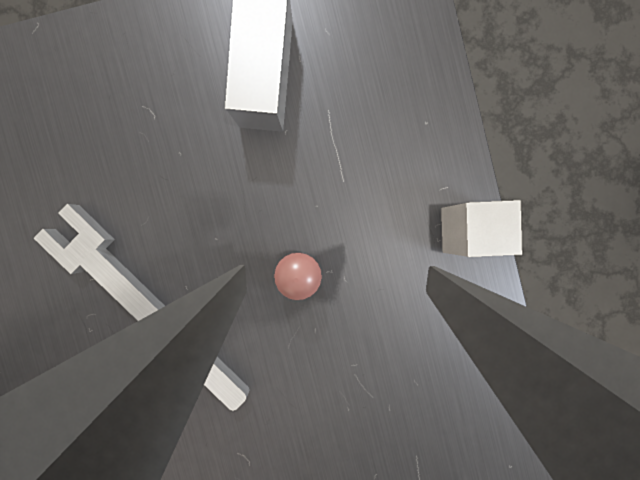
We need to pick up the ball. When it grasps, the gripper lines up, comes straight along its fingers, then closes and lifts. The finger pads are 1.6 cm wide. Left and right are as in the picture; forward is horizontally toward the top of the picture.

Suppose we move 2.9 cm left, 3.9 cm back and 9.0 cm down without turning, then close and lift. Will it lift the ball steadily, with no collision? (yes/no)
no

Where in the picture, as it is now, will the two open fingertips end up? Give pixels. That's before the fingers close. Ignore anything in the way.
(241, 304) and (351, 304)

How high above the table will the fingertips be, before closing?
1.7 cm

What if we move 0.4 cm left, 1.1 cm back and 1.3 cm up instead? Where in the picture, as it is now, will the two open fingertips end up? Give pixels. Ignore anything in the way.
(231, 304) and (430, 304)

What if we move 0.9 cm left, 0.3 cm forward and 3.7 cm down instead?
(248, 263) and (391, 263)

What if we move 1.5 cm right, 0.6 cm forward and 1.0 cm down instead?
(277, 264) and (446, 265)

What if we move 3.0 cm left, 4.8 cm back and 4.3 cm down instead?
(220, 335) and (359, 336)
